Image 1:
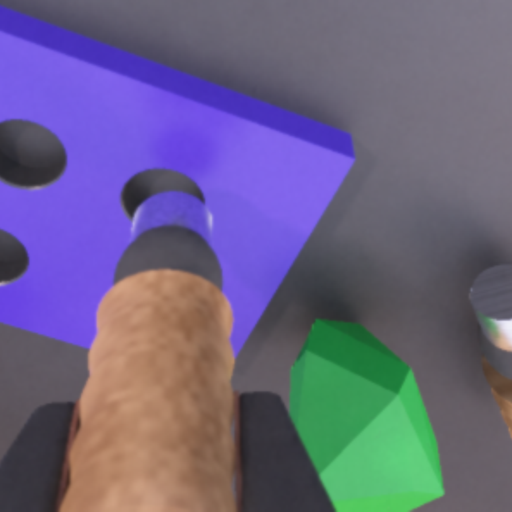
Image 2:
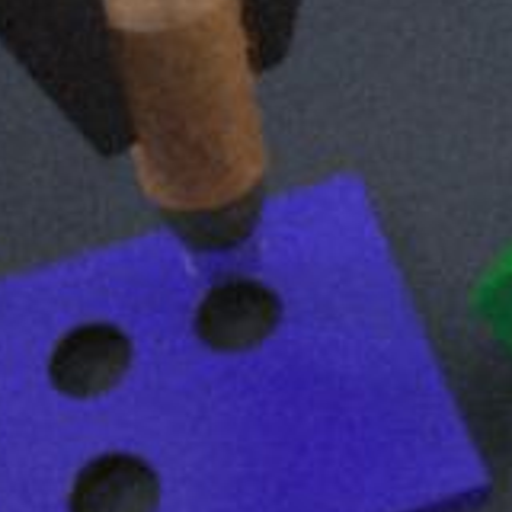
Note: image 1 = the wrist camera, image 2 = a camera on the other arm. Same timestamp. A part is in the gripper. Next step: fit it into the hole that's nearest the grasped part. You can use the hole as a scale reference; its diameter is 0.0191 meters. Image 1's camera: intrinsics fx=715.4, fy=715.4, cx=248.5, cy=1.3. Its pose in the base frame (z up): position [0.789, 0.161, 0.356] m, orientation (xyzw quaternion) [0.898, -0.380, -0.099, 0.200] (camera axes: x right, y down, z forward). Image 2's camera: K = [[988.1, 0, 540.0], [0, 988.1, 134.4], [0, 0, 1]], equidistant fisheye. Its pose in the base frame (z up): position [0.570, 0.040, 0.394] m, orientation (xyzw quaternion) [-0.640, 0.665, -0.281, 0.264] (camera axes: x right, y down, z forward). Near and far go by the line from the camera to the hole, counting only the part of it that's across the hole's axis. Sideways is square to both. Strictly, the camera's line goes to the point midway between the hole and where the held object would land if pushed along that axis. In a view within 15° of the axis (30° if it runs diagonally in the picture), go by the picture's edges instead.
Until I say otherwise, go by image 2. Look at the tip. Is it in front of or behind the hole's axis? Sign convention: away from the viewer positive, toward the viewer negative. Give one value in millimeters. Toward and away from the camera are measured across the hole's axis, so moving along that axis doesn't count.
6.1
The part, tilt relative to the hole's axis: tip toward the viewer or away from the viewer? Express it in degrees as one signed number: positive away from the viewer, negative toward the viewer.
-2
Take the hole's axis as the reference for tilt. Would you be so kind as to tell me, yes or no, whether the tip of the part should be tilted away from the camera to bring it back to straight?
Yes
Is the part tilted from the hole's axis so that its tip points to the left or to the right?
left
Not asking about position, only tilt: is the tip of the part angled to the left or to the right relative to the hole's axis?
left
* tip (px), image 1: [173, 221]
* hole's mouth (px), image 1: [162, 202]
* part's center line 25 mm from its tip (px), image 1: [165, 315]
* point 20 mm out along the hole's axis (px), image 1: [149, 267]
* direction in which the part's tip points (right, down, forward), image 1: [-0.04, -0.42, 0.91]
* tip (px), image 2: [226, 255]
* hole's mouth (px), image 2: [236, 314]
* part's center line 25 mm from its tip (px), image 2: [203, 167]
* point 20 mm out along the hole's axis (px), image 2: [214, 255]
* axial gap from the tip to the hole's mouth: 11.7 mm
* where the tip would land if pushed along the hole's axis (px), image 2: [239, 289]
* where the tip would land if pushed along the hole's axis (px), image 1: [179, 185]
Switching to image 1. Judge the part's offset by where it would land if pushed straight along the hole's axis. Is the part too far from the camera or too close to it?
Too close to the camera, by 5.8 mm.
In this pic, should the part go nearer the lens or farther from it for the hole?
Farther
